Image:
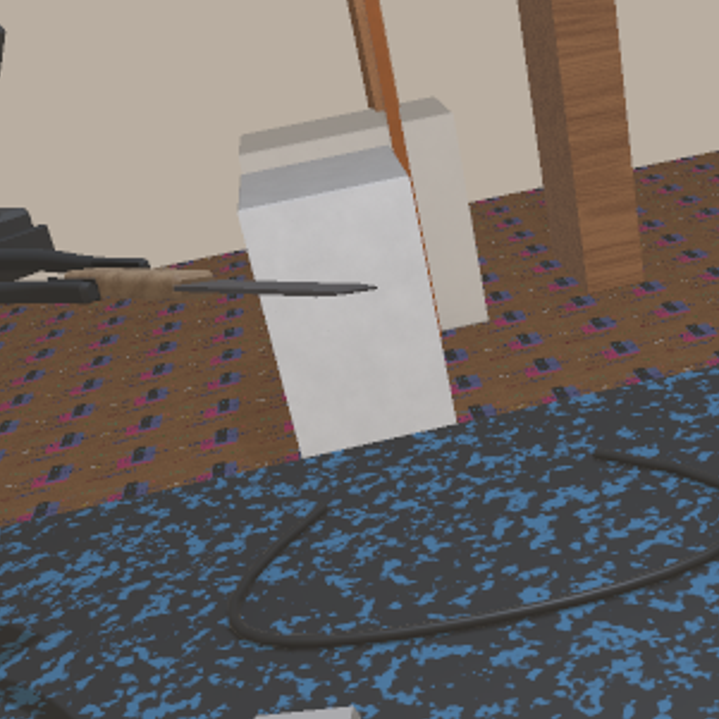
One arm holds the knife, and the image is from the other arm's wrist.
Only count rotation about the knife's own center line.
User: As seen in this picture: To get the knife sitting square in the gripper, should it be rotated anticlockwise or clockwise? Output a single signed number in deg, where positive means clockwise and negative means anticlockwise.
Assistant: -12
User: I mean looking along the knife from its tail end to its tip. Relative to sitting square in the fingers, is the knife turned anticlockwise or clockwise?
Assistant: Anticlockwise
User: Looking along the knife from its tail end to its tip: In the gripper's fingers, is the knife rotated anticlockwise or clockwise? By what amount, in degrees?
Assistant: Anticlockwise, 12°
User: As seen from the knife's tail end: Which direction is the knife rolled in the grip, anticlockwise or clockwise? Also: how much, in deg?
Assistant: Anticlockwise, 12°
